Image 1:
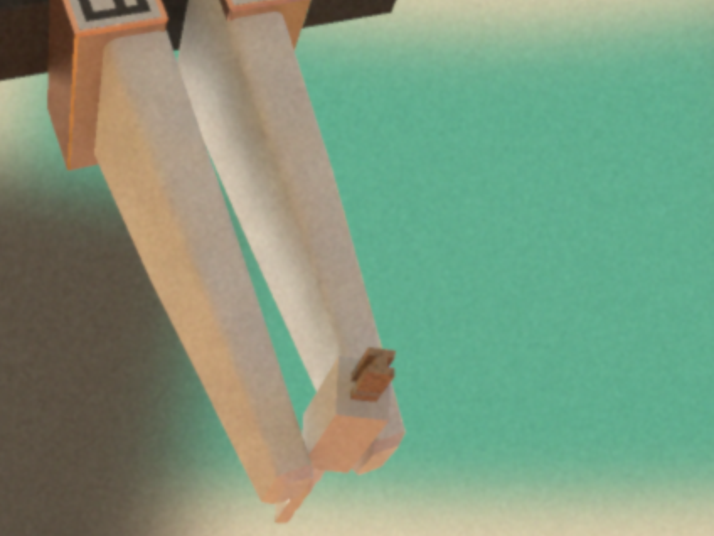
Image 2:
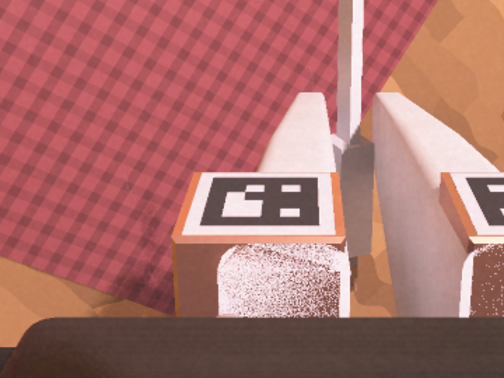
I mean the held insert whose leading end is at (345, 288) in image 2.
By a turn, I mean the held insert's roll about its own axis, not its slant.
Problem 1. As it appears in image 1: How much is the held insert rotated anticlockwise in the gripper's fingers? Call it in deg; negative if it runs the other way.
-25
